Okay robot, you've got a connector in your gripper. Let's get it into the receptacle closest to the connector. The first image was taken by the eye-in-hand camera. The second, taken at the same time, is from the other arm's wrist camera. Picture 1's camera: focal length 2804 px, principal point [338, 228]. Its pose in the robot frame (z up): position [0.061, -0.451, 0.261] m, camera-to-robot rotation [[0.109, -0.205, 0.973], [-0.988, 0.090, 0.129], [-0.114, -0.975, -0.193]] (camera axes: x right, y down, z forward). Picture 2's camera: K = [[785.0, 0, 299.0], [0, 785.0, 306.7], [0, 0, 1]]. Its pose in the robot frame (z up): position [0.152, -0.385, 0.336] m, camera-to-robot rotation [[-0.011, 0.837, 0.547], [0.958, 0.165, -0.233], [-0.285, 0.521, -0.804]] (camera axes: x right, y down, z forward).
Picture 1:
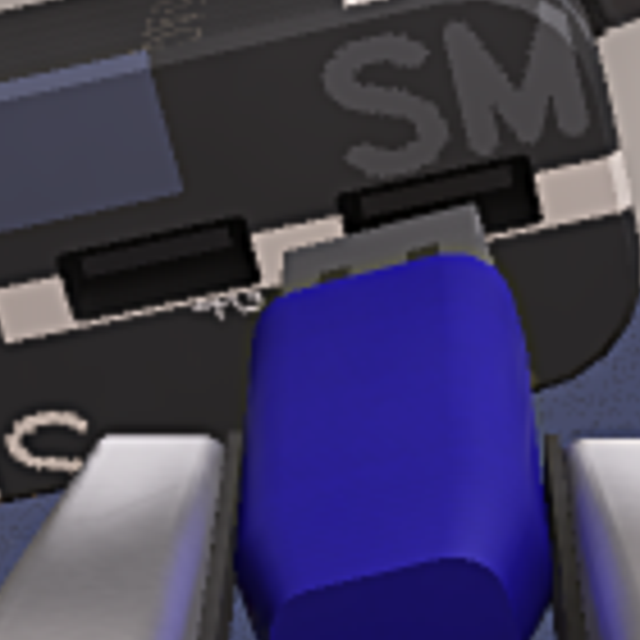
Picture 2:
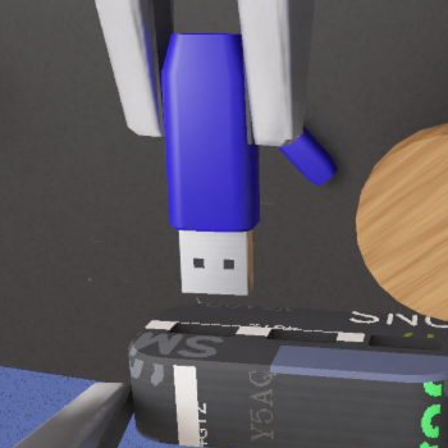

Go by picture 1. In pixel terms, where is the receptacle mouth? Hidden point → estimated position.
[439, 209]
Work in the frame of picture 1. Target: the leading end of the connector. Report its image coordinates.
[388, 258]
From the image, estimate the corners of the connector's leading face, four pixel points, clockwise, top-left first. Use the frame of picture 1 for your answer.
[281, 250], [475, 200], [494, 267], [302, 315]
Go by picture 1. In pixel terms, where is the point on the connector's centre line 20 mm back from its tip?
[391, 412]
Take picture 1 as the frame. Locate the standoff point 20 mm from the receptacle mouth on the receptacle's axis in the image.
[450, 346]
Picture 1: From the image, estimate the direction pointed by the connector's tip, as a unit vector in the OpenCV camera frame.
[0.01, -0.40, 0.92]
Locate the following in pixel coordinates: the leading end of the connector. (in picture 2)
[218, 291]
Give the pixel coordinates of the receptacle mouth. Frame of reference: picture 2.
[204, 329]
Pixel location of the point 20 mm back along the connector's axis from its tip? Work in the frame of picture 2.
[213, 178]
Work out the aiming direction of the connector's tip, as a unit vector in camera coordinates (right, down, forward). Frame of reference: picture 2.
[0.00, 0.94, 0.34]
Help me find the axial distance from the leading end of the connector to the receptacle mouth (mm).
8
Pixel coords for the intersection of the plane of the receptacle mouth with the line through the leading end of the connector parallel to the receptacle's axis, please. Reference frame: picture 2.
[220, 332]
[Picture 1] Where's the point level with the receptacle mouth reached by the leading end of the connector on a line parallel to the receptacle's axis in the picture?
[386, 207]
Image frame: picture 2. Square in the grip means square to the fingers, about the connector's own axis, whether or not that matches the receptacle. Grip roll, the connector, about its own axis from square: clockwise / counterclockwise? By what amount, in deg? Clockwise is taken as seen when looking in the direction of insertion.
16° counterclockwise
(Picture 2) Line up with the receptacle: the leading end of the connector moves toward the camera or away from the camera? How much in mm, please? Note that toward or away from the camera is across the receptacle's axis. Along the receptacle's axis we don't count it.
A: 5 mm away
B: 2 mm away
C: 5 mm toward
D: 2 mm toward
B
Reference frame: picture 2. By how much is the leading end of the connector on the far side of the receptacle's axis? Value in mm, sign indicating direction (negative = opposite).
-2
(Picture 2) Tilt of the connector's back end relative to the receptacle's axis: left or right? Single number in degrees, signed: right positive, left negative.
+1
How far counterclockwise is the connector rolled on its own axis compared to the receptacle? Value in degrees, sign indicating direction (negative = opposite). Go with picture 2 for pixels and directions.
+3
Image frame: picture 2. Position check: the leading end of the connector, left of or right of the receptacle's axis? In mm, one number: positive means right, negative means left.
+3
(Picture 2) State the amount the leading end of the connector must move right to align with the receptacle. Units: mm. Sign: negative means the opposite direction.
-3
